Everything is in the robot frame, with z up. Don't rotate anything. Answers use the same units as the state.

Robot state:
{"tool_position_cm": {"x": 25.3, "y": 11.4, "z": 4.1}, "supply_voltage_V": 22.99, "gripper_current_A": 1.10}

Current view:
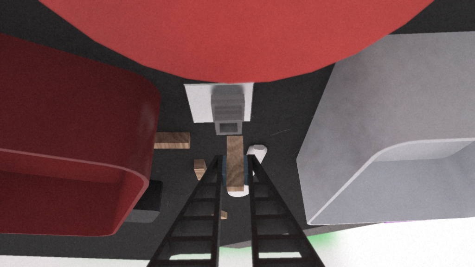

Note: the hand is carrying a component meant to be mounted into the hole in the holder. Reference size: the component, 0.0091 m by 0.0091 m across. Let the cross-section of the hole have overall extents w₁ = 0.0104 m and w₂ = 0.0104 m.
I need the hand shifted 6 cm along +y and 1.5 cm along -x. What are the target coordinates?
{"x": 23.8, "y": 17.4, "z": 4.1}
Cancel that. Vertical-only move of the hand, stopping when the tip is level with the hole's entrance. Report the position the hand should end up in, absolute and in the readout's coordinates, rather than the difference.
{"x": 25.3, "y": 11.4, "z": 3.5}
